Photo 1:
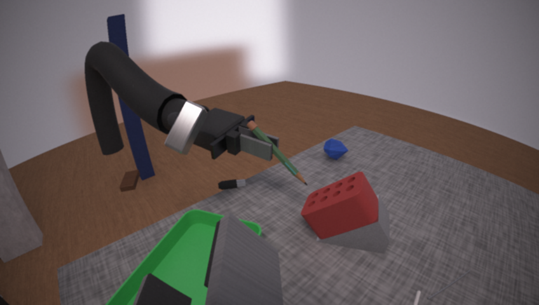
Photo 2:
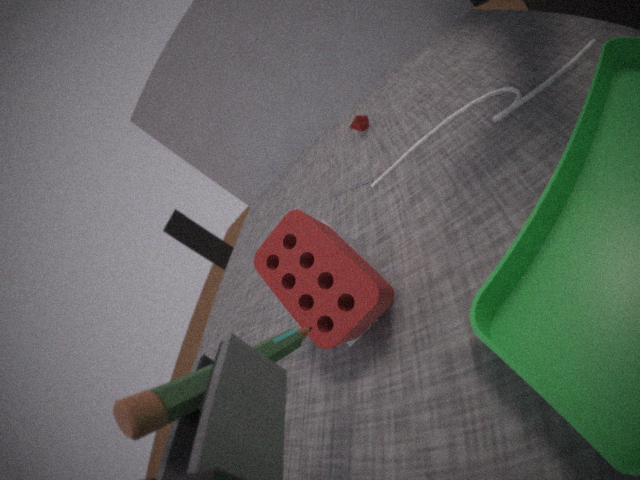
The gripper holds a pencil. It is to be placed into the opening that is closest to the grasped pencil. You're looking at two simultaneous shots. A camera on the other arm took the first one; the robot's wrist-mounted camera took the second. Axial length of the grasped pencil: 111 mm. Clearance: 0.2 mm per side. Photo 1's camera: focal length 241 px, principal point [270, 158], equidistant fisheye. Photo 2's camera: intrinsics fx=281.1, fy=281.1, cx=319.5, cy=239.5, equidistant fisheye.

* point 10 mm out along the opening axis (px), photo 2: [317, 325]
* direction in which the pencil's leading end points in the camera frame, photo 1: [0.68, 0.73, 0.05]
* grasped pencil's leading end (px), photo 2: [311, 327]
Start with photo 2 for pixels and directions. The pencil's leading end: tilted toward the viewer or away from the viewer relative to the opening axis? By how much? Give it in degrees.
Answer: away, 3.3°
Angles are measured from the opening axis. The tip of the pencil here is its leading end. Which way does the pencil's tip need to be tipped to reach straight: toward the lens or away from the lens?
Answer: Toward the lens, by 3.3°.
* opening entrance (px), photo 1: [314, 195]
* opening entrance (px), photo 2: [325, 324]
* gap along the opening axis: 18 mm
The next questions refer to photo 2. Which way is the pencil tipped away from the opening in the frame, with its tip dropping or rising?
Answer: rising
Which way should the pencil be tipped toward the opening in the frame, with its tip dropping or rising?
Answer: dropping
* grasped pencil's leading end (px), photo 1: [307, 185]
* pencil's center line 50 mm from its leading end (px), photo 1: [281, 157]
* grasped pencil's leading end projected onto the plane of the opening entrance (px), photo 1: [314, 195]
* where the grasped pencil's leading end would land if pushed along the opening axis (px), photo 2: [325, 325]
